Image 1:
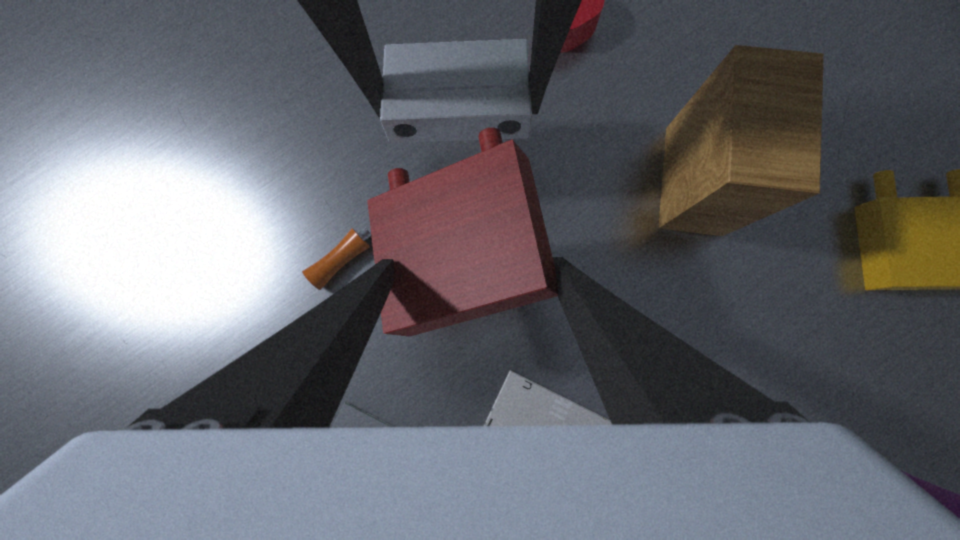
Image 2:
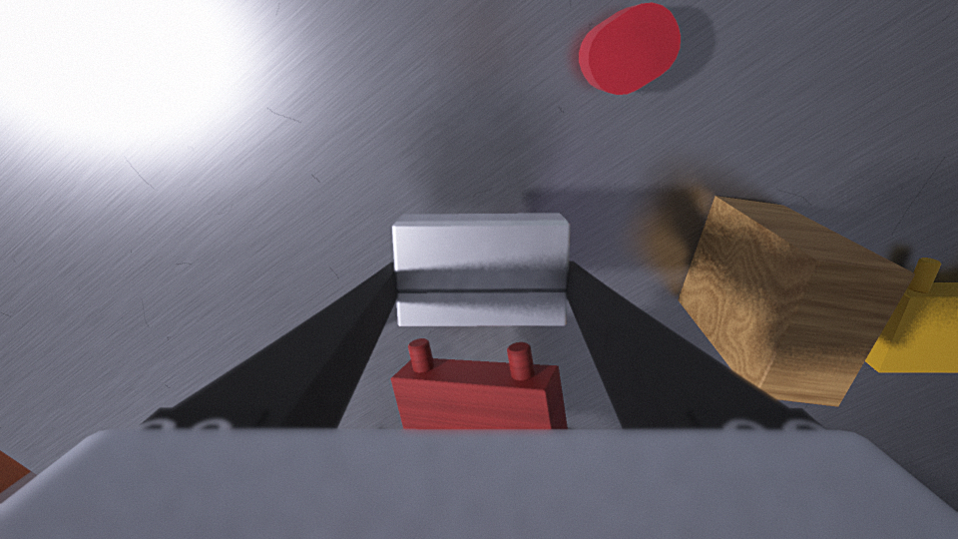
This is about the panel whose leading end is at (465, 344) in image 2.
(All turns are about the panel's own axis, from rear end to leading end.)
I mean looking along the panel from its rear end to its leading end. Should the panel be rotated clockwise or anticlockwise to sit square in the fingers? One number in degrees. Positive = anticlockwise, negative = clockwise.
-26
